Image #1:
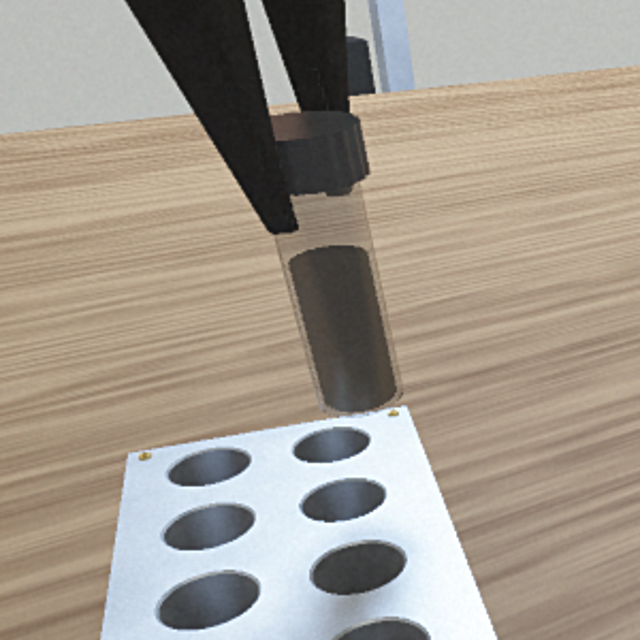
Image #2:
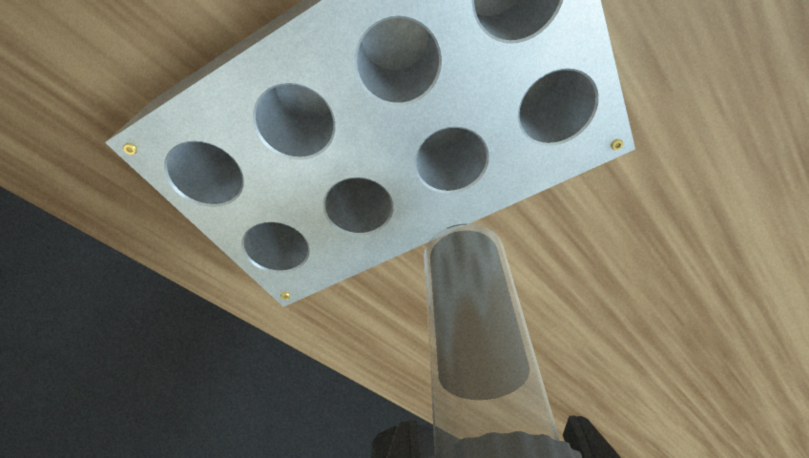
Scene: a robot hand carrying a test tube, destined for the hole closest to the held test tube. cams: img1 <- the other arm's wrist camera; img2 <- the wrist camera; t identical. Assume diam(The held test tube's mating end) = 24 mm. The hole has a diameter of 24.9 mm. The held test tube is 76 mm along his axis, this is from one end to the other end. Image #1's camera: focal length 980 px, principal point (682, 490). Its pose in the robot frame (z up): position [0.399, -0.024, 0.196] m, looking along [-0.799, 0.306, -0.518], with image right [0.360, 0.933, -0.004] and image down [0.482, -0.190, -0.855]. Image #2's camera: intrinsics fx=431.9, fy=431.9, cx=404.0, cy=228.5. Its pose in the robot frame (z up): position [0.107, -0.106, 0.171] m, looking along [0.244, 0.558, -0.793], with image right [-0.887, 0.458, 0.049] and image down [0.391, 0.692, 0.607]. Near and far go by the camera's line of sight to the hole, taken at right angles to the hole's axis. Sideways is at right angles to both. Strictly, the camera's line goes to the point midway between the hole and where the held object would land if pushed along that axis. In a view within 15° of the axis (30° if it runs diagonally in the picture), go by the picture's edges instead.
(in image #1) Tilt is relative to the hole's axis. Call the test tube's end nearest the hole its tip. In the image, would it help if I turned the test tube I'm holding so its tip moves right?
No
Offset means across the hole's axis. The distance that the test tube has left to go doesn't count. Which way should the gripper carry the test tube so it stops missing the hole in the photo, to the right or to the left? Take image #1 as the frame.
It should carry it to the left.
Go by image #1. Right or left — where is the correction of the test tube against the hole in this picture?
Left
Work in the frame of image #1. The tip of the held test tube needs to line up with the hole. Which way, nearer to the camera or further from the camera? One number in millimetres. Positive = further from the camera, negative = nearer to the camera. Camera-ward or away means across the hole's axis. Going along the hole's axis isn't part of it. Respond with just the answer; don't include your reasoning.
+6
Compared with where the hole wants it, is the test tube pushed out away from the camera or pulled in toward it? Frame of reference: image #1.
Pulled in
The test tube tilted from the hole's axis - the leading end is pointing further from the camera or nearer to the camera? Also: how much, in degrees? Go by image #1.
further, 2.1 deg
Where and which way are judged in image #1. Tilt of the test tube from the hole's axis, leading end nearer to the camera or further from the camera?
further
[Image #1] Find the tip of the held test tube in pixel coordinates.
(361, 399)
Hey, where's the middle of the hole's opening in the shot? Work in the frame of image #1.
(343, 499)
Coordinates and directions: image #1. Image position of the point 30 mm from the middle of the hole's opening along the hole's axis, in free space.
(324, 412)
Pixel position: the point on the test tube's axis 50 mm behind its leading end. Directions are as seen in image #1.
(321, 230)
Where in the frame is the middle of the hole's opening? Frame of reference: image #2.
(451, 161)
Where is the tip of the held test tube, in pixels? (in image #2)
(463, 253)
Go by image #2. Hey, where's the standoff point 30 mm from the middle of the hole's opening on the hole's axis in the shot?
(465, 210)
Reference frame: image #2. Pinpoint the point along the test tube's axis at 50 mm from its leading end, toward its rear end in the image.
(489, 406)
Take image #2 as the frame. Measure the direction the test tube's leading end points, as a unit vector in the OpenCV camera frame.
[0.00, -0.59, 0.80]
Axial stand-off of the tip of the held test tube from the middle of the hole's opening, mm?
35 mm
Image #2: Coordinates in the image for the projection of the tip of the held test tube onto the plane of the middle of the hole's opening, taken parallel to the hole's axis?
(448, 191)
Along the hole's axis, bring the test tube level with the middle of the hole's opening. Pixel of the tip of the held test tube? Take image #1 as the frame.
(381, 502)
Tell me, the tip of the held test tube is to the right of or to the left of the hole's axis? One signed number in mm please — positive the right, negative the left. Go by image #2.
-4
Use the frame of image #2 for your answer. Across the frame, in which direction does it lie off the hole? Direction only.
left
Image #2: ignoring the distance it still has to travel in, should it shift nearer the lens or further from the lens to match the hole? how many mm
nearer the lens, 12 mm
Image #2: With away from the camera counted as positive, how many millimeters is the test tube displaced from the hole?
12 mm
